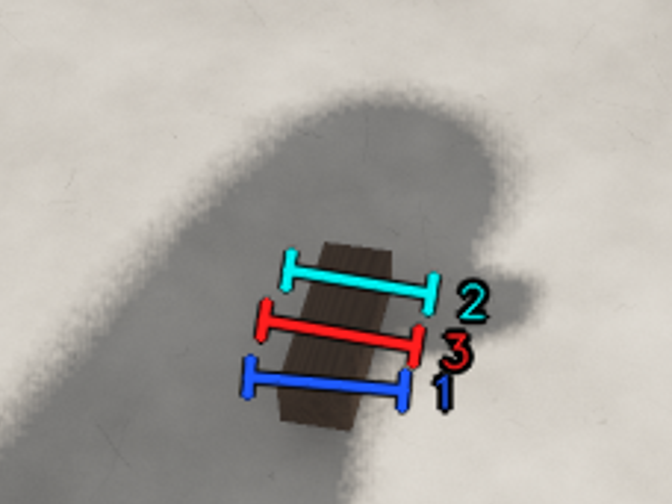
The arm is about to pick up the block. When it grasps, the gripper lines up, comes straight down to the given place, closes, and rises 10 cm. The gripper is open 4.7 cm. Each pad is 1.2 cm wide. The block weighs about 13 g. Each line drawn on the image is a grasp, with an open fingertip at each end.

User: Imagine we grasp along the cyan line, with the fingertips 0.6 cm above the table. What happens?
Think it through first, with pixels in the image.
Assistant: Open fingertips: [288, 270] and [431, 294]
Way in: clear.
The fingers overlap it by 1.0 cm from their tips.
Width at the pads: 2.1 cm
Once gripped, the pads press on it head-on.
Weight: about 13 g
Center of mass: [337, 333], 2.6 cm horizontally from the middle of where it's gripped
The pads can hold that.
Answer: It's held firmly, and lifts cleanly.
